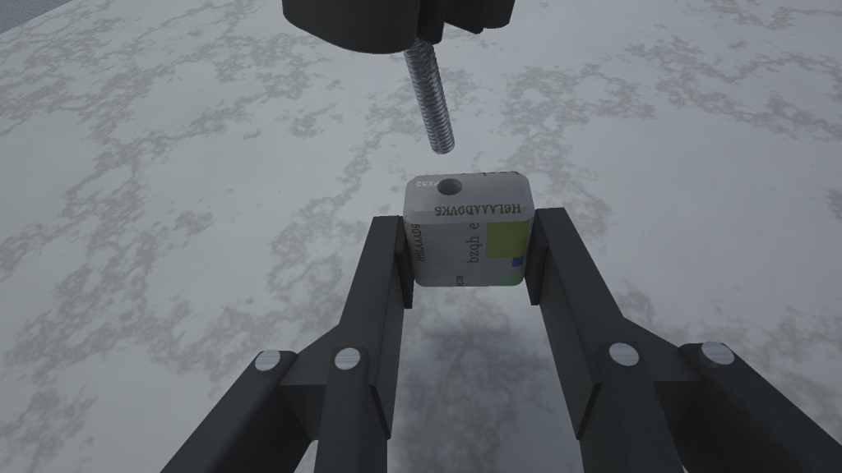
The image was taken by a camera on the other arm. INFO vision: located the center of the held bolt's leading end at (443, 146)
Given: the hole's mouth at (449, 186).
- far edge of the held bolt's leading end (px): (442, 137)
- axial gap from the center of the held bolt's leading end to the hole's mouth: 12.2 mm
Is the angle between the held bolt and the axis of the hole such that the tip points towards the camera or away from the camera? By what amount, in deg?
away, 10°
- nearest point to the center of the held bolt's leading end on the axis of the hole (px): (447, 147)
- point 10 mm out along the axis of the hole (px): (448, 155)
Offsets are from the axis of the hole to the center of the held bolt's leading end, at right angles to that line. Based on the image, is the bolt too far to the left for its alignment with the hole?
Yes
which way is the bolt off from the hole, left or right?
left
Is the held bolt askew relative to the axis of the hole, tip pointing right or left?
right
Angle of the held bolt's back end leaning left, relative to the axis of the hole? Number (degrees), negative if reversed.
8
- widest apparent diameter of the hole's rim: 26 px
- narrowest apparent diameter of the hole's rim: 17 px
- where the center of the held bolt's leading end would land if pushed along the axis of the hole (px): (445, 184)
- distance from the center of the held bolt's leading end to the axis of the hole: 1.3 mm
